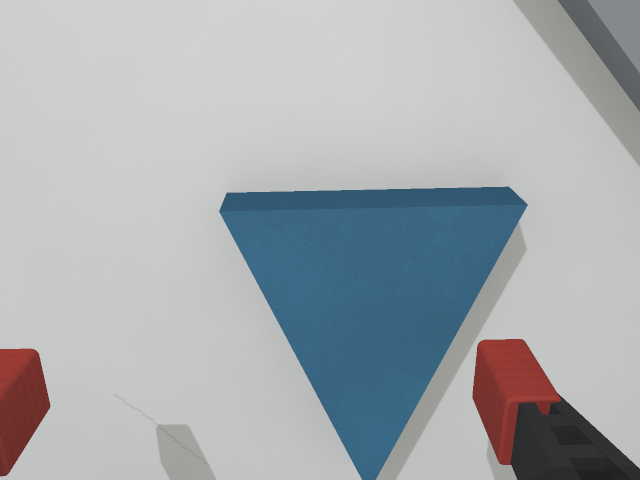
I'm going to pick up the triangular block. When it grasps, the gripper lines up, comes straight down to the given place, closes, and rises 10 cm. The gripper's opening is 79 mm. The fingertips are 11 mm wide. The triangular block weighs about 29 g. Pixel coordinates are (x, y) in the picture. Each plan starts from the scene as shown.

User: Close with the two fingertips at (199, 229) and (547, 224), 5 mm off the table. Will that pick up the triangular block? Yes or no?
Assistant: Yes

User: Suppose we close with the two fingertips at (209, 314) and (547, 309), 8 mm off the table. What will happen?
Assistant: It's held firmly, and lifts cleanly.

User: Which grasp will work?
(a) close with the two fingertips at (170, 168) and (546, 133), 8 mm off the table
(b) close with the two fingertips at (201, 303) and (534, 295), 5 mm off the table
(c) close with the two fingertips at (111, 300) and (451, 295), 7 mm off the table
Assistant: (b)

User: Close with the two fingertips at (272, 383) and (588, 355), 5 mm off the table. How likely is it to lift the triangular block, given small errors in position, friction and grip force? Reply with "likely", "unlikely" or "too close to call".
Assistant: likely

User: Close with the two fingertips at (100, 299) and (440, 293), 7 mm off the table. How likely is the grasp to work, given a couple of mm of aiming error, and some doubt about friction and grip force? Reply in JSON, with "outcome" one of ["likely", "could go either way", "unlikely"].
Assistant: {"outcome": "unlikely"}
